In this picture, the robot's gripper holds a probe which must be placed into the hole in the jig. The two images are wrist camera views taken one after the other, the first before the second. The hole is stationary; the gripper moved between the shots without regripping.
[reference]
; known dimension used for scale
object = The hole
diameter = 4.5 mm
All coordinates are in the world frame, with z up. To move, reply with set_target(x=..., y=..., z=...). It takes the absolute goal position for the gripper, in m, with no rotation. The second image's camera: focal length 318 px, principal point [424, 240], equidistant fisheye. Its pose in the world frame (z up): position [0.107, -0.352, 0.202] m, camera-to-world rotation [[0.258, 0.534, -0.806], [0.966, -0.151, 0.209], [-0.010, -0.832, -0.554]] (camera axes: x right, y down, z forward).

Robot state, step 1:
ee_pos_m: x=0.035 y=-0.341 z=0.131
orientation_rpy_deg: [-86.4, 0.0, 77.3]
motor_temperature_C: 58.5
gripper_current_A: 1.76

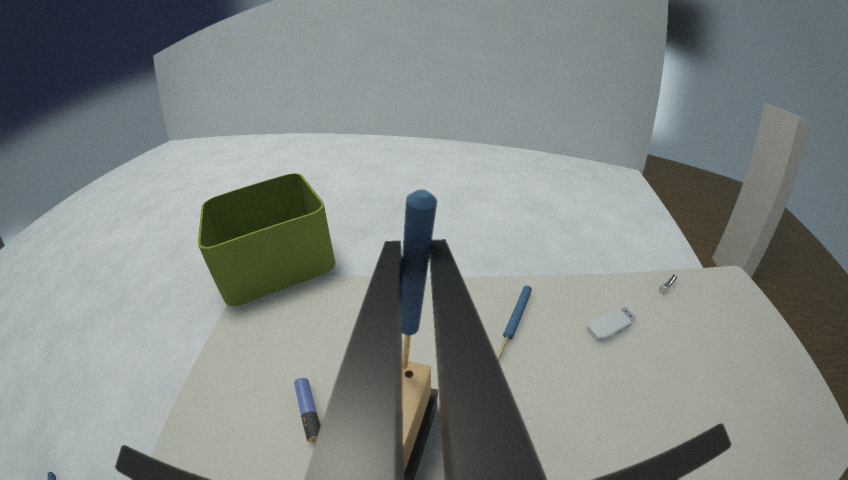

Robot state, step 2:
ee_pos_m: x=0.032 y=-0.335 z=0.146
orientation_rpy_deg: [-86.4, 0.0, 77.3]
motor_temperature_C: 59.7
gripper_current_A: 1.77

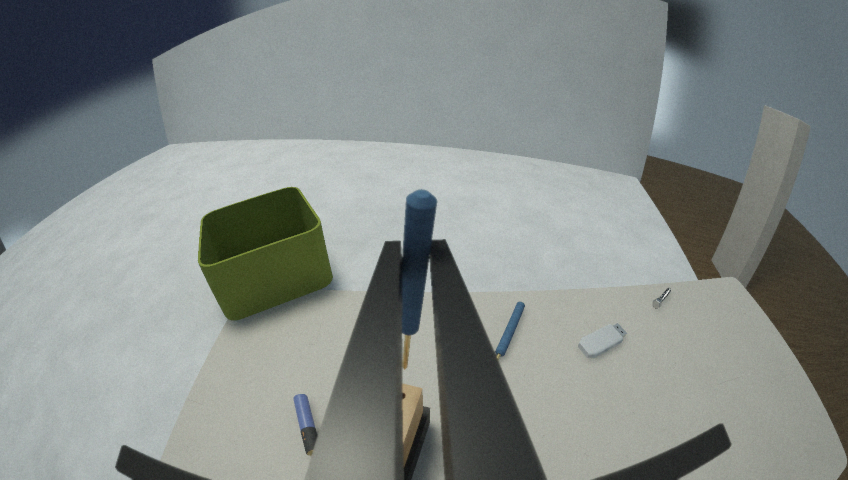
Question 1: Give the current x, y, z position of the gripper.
x=0.032 y=-0.335 z=0.146
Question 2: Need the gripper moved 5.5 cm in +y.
set_target(x=0.032, y=-0.280, z=0.146)
